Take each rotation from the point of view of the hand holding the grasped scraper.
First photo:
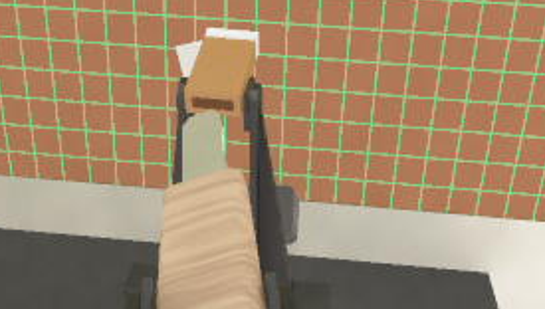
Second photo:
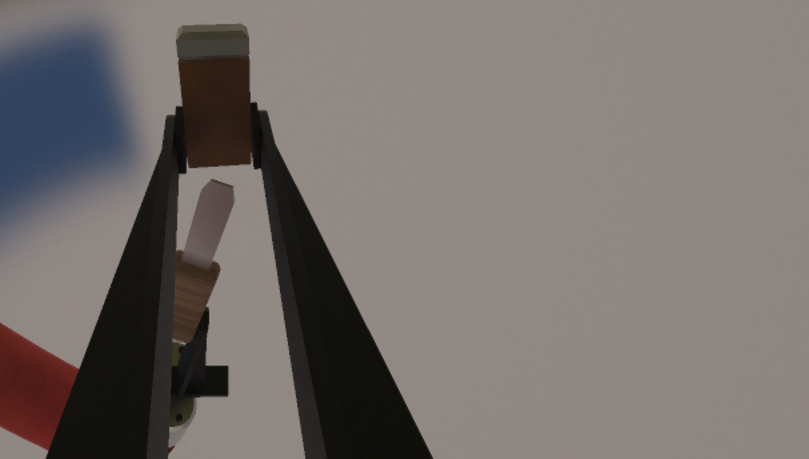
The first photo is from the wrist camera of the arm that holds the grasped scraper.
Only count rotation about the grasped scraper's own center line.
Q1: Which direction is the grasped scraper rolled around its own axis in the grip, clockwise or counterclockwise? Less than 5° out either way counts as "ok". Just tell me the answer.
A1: counterclockwise
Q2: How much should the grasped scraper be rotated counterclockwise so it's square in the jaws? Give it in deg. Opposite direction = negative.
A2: -17
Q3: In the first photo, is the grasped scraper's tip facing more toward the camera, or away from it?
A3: away
